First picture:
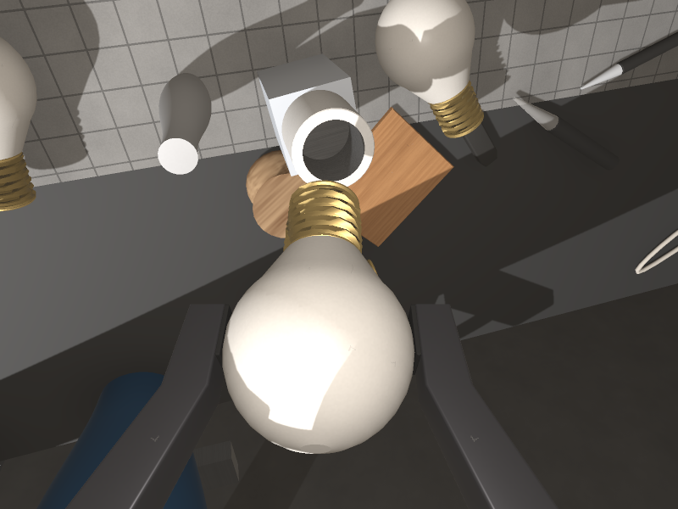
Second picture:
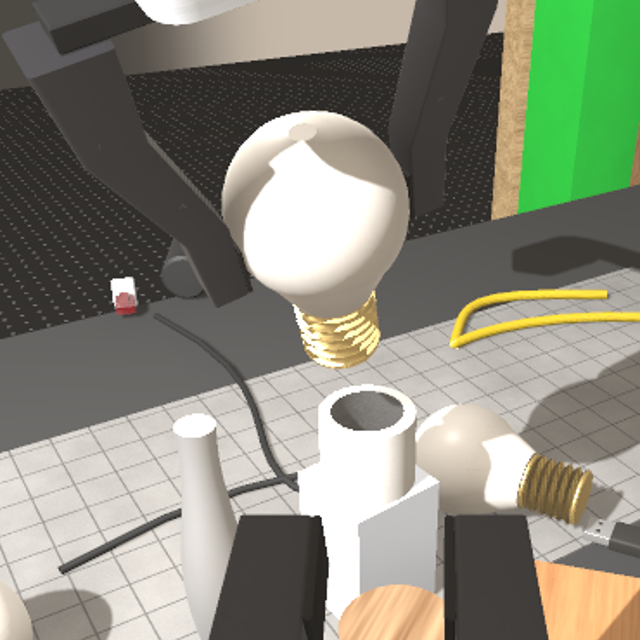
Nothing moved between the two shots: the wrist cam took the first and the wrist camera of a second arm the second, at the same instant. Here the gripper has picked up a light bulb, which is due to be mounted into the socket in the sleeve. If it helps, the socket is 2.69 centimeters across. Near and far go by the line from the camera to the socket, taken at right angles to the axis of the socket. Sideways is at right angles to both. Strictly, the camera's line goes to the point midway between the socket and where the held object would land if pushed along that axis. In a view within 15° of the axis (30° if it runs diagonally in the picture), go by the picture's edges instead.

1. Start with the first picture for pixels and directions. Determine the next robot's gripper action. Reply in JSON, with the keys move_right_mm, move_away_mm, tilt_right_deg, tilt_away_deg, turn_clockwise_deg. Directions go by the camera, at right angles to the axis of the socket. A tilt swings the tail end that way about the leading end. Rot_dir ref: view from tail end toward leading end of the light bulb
{"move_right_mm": 13.3, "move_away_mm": -0.3, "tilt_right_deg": 20, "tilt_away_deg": -9, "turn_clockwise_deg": 0}
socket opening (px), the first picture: [334, 151]
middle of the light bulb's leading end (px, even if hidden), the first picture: [324, 205]
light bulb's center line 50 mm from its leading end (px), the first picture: [320, 328]
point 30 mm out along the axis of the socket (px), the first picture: [353, 180]
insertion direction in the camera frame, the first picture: [-0.25, -0.55, 0.80]
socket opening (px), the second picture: [367, 410]
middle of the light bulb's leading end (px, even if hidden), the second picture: [342, 340]
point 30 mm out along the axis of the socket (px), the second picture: [366, 337]
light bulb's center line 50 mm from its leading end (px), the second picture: [320, 227]
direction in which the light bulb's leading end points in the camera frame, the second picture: [0.04, 0.57, 0.82]
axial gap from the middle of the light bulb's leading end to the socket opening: 34.9 mm
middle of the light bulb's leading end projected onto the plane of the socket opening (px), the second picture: [344, 427]
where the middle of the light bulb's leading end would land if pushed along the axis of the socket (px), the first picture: [307, 168]

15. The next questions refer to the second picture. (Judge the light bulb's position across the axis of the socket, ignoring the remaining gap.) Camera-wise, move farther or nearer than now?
Farther
